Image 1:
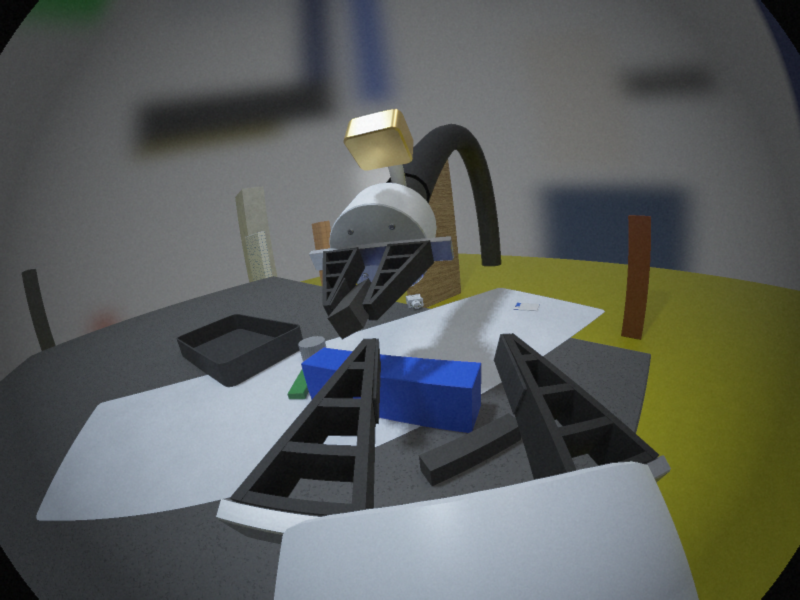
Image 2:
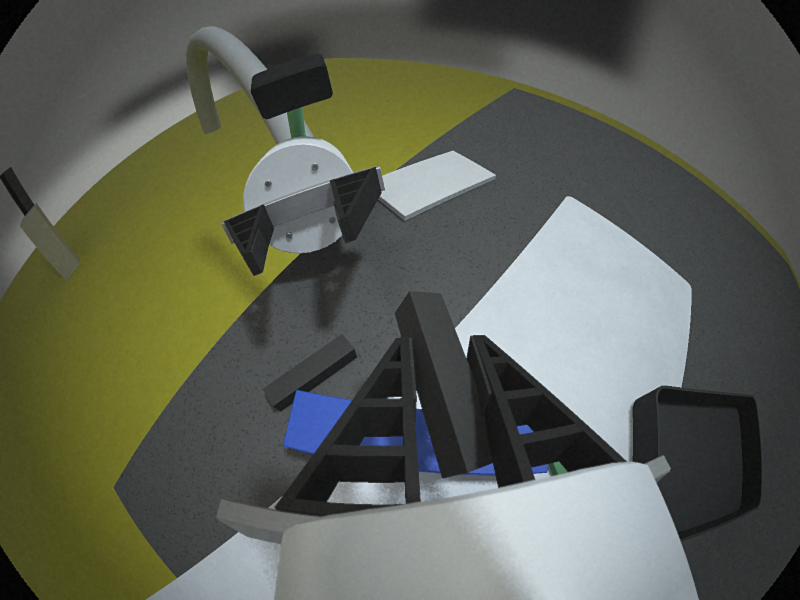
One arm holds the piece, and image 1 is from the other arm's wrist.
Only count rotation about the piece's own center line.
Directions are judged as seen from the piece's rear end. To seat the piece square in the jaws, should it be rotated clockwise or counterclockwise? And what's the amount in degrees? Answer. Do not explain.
Counterclockwise, 23.8 deg
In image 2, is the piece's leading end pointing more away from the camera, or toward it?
Away
